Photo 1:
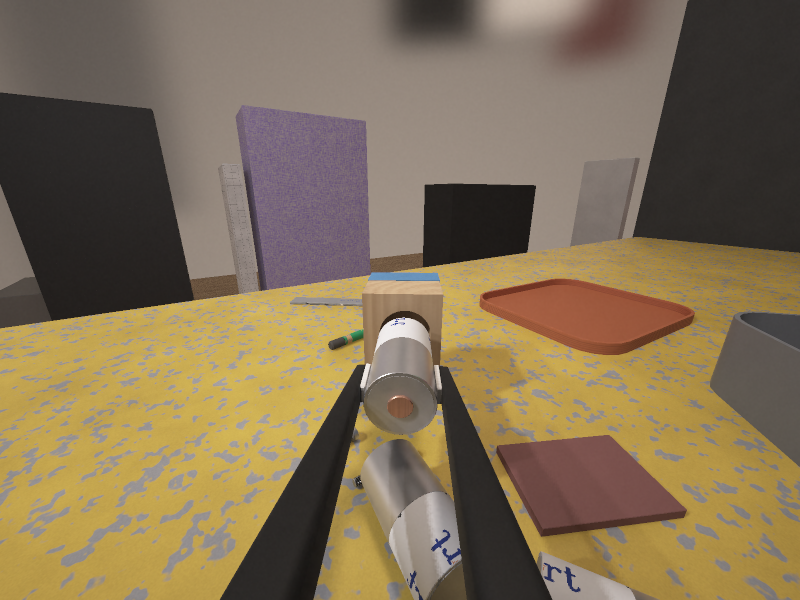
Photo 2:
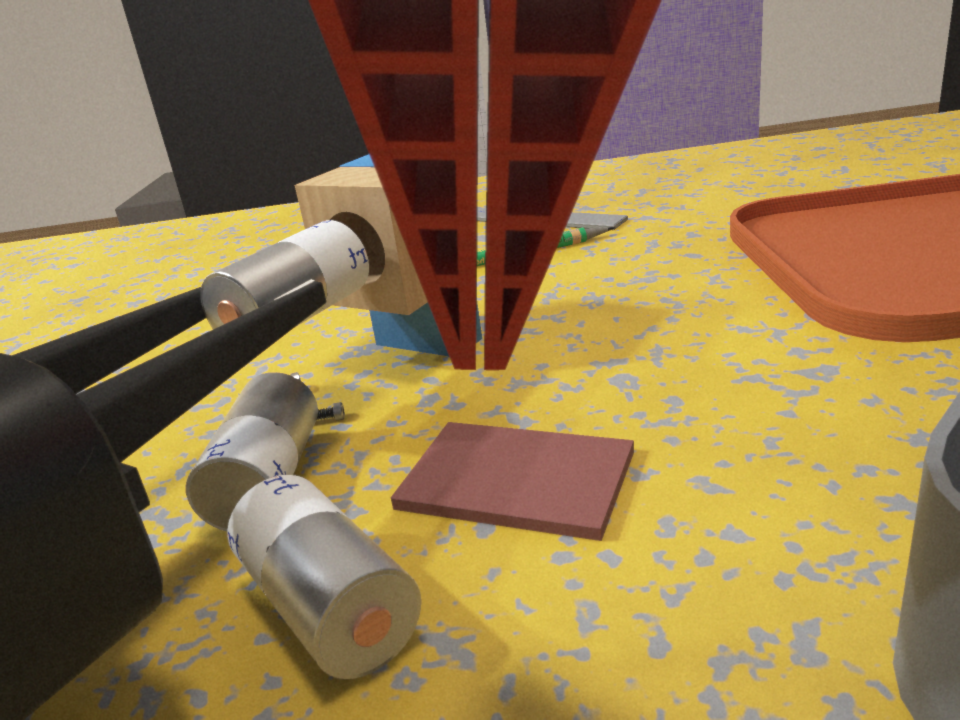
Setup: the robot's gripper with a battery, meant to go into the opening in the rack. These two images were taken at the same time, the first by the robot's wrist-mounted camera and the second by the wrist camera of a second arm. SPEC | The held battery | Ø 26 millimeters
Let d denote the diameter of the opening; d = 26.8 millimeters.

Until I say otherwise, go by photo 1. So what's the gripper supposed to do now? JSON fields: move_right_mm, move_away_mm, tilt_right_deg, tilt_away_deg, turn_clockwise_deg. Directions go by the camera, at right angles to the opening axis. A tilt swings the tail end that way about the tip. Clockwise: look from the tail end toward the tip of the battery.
{"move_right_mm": 0.3, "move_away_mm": -0.1, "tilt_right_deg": 0, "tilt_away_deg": 0, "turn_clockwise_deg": 0}
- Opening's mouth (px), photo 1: (404, 334)
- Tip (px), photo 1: (403, 341)
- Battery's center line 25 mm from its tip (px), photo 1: (402, 367)
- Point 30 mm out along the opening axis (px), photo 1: (403, 364)
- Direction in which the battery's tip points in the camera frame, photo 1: [0.04, -0.32, 0.95]
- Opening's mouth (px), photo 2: (354, 248)
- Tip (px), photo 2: (339, 256)
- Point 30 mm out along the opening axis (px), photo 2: (296, 279)
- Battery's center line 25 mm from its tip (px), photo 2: (289, 283)
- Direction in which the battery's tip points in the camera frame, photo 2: [0.51, -0.44, 0.74]
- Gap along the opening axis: 7.8 mm
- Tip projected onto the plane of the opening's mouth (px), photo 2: (353, 248)
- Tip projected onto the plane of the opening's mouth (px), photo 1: (404, 334)
